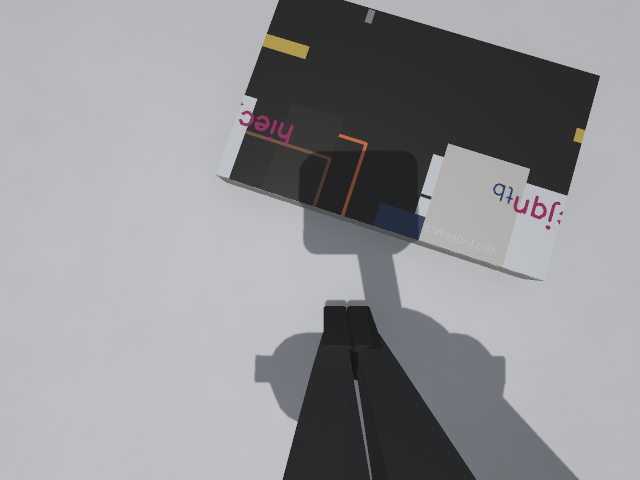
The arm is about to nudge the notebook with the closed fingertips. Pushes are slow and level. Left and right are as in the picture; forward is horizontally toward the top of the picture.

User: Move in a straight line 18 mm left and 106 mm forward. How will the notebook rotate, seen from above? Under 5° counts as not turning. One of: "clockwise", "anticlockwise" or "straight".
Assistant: clockwise

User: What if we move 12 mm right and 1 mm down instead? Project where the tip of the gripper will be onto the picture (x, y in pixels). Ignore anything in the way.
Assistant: (373, 319)

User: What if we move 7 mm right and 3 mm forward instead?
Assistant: (361, 311)
